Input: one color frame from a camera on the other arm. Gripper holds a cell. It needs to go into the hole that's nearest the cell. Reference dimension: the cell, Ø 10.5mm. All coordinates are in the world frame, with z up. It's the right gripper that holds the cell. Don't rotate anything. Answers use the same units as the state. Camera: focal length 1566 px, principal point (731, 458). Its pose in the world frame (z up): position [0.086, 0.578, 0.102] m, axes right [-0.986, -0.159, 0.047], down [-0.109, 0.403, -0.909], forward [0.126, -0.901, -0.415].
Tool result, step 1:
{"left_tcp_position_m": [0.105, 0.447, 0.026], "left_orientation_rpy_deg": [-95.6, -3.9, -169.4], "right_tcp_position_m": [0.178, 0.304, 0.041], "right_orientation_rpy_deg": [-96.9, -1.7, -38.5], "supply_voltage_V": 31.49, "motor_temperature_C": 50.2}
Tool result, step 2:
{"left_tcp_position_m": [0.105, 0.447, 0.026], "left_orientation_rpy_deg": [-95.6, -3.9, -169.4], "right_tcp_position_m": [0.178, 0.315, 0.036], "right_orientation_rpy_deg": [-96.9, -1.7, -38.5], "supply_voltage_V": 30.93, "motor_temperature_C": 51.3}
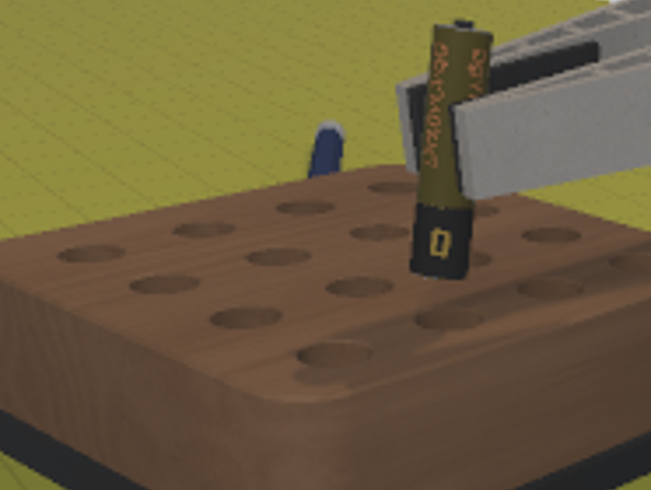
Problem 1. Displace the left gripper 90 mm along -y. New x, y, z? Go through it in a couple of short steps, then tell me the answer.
Now at [0.105, 0.447, 0.026]
Move by [0.000, -0.090, 0.000]
x: 0.105 + 0.000 = 0.105
y: 0.447 - 0.090 = 0.357
z: 0.026 + 0.000 = 0.026
Final answer: [0.105, 0.357, 0.026]
